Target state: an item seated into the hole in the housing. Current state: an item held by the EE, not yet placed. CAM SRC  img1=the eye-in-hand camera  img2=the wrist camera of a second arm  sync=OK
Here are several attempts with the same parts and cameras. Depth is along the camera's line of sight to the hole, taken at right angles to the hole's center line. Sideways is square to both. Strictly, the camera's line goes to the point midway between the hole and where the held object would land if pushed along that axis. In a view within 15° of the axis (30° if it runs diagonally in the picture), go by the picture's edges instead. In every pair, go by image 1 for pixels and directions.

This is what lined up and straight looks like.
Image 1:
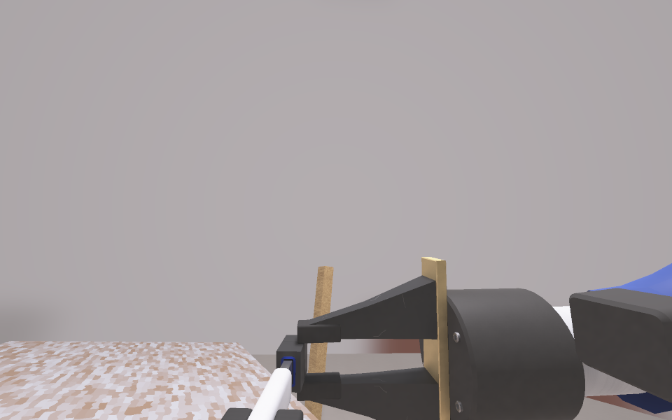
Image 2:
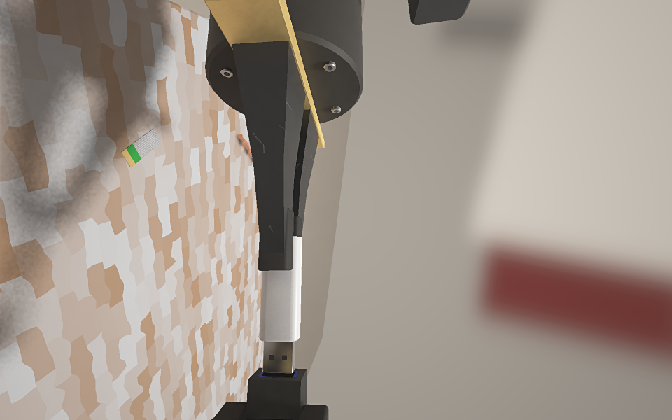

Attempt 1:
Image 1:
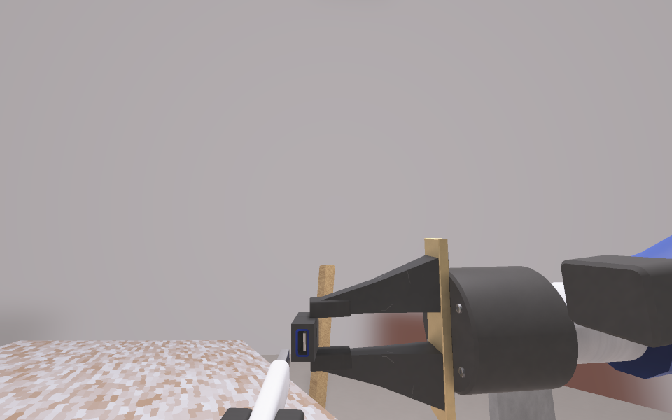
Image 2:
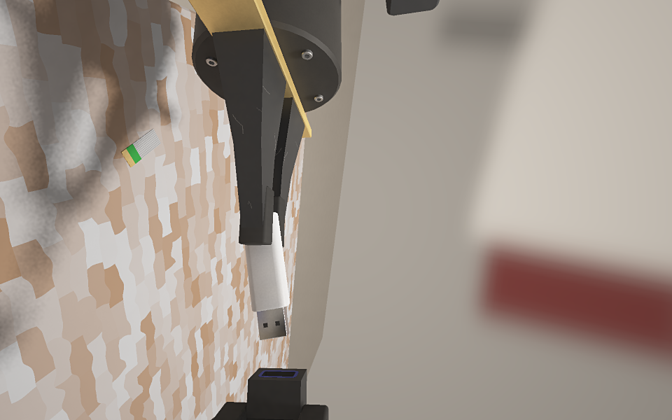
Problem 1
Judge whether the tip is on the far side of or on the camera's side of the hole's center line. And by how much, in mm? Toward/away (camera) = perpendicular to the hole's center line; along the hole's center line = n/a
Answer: 6.6 mm to the far side
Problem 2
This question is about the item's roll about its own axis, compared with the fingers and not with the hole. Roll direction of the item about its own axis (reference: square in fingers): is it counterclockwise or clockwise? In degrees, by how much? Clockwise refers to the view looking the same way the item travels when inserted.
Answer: 0.3 degrees clockwise
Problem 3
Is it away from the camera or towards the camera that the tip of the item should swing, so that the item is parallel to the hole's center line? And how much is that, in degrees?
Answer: 7.7 degrees away
